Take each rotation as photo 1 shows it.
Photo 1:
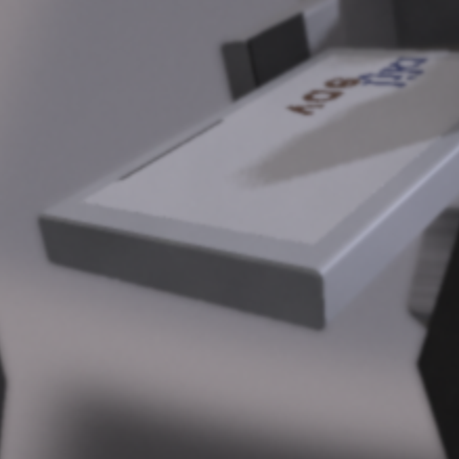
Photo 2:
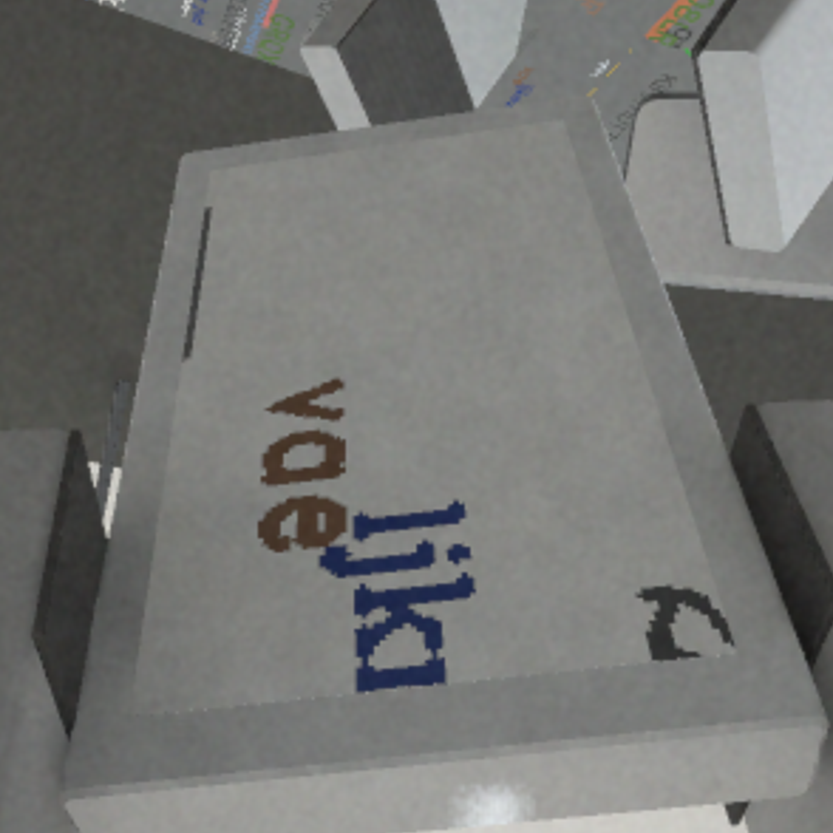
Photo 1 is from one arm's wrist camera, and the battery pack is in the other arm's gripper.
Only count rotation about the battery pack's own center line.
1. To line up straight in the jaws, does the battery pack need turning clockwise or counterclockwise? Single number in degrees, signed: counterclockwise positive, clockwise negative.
8
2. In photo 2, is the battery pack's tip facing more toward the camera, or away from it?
Away
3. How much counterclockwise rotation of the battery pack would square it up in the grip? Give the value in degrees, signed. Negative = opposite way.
8
